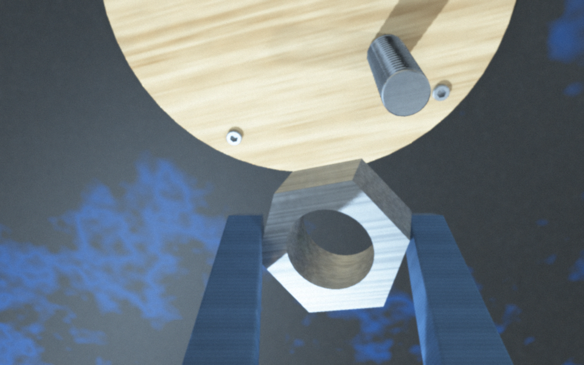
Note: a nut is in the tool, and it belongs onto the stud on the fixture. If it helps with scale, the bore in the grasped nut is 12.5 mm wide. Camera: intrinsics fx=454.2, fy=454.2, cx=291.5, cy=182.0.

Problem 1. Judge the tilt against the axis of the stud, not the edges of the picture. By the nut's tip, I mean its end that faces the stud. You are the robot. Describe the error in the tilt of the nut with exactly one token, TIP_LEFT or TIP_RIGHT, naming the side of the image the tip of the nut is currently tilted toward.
TIP_RIGHT
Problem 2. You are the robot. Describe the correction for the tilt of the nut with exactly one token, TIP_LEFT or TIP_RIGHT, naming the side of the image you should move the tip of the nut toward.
TIP_LEFT
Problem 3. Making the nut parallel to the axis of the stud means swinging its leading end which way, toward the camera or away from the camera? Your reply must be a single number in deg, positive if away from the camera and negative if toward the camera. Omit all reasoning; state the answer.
-14
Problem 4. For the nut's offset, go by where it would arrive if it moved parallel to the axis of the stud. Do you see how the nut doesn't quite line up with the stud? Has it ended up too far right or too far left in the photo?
It's ended up too far left.
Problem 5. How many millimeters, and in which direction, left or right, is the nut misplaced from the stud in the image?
18.0 mm, left
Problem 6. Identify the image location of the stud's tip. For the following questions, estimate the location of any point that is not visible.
[406, 94]
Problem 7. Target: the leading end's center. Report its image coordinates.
[341, 220]
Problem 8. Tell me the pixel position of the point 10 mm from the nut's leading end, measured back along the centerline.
[329, 250]
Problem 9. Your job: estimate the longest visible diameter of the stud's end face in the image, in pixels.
51 px
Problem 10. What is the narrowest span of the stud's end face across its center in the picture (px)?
45 px
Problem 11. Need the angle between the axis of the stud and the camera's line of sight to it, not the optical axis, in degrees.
23°
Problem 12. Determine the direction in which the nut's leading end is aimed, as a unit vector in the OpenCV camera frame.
[0.27, -0.34, 0.90]
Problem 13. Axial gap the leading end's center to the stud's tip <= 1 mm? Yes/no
No
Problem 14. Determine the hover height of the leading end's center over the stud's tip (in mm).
44.5 mm
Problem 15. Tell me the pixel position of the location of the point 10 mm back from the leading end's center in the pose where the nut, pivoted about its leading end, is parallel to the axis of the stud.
[345, 262]
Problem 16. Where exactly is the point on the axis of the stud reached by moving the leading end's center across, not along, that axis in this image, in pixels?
[457, 196]
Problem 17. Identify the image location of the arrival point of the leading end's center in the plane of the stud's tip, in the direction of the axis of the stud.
[331, 113]
